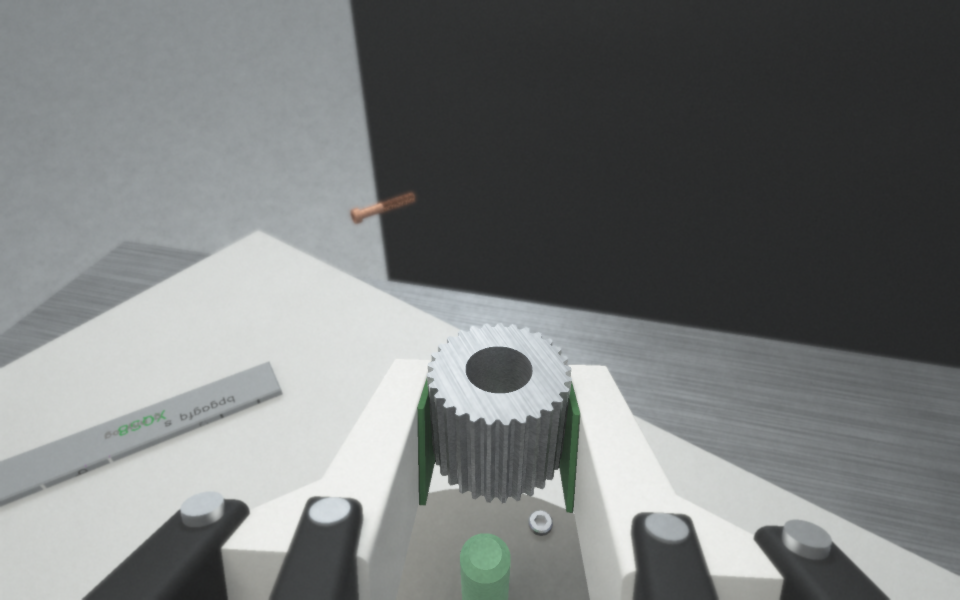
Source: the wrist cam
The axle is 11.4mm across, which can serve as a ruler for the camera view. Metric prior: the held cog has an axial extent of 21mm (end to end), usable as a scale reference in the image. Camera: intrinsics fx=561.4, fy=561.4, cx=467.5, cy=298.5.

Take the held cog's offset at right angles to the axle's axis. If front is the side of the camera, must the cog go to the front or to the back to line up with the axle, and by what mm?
To the front, 8 mm.
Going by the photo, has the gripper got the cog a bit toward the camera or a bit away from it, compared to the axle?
A bit away from the camera, 8 mm.
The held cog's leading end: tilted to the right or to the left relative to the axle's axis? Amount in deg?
0°
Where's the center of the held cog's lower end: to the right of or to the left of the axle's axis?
right
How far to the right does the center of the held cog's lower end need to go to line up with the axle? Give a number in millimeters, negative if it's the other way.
-2
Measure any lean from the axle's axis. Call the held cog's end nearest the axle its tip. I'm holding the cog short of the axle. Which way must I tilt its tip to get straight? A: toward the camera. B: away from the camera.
B
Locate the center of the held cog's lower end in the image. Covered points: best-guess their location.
[497, 446]
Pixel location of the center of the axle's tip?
[485, 553]
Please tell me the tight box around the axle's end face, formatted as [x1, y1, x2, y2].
[468, 537, 501, 569]
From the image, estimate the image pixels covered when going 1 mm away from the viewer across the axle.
4.4
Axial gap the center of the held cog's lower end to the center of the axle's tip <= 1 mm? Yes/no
no
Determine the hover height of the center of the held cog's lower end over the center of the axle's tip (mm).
28 mm
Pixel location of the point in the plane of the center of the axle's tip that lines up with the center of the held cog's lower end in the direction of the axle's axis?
[495, 519]
